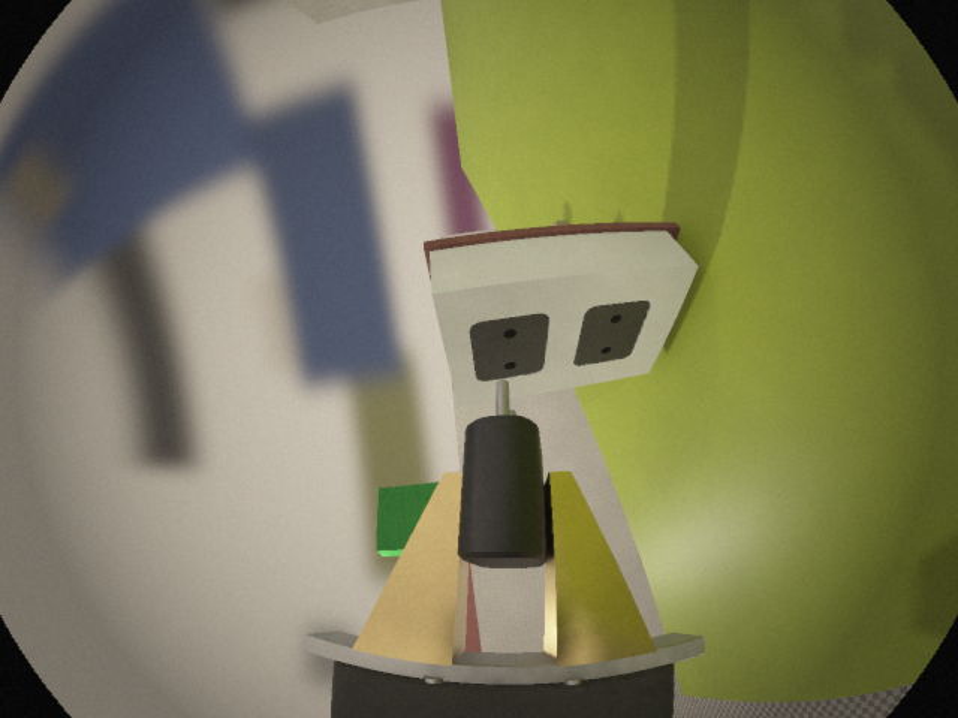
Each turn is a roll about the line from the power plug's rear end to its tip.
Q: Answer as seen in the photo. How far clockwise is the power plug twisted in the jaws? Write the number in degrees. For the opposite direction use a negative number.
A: -8
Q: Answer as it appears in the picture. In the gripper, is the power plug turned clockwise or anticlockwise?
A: anticlockwise
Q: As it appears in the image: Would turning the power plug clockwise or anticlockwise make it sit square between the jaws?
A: clockwise
